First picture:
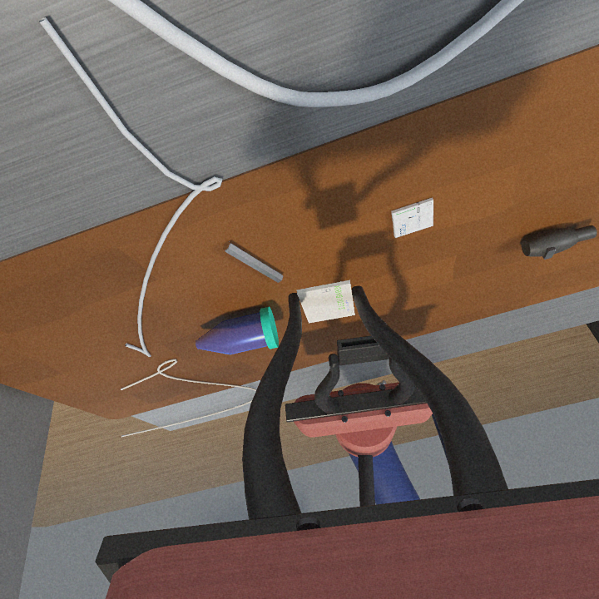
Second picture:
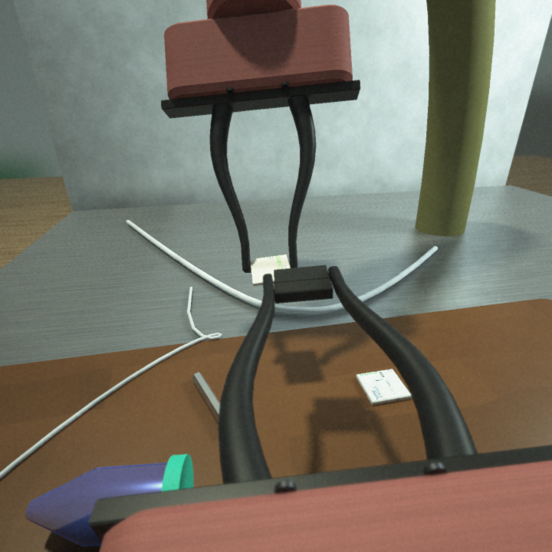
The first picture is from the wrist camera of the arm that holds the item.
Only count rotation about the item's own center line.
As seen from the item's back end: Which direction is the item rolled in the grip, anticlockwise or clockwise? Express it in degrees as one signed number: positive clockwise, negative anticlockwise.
0.0

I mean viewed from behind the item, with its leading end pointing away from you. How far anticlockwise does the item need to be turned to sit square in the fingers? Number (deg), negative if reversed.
0.0
